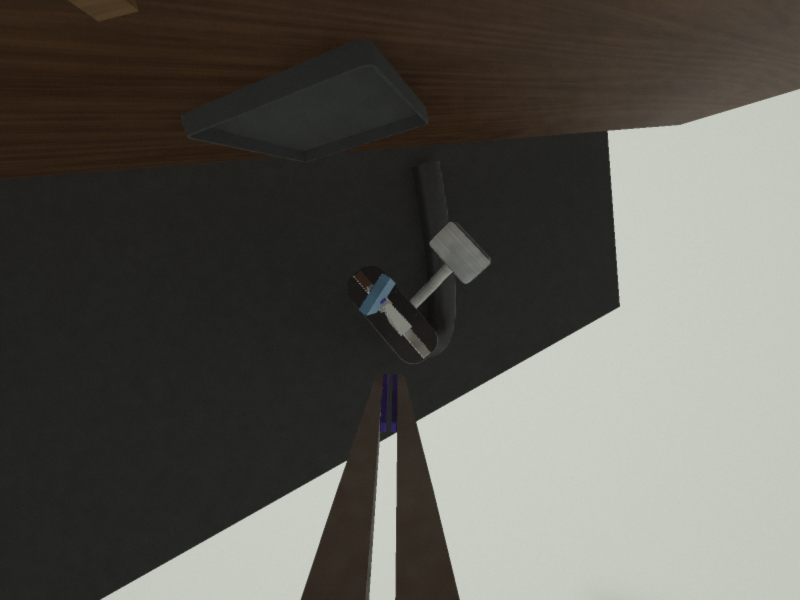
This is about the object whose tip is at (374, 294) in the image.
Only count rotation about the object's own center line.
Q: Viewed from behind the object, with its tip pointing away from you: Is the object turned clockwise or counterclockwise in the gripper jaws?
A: Clockwise
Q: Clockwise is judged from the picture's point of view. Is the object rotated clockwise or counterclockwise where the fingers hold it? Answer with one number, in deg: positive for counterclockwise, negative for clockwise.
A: 16
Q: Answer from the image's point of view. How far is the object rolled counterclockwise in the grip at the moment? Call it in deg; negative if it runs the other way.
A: 16
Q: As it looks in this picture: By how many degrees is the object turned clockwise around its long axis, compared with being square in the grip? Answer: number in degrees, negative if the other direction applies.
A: -16
